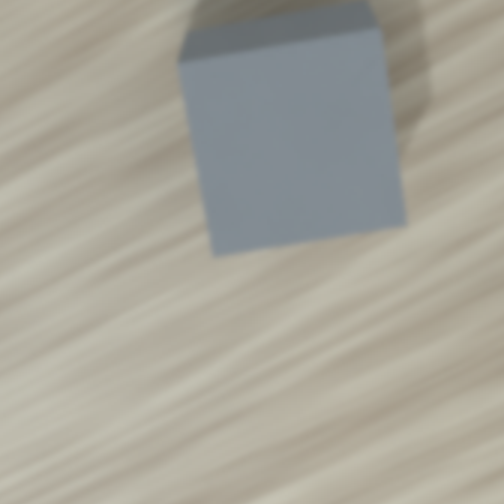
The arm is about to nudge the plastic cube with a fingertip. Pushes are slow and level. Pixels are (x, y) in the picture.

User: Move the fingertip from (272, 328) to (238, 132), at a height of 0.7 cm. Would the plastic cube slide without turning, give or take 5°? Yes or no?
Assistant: No
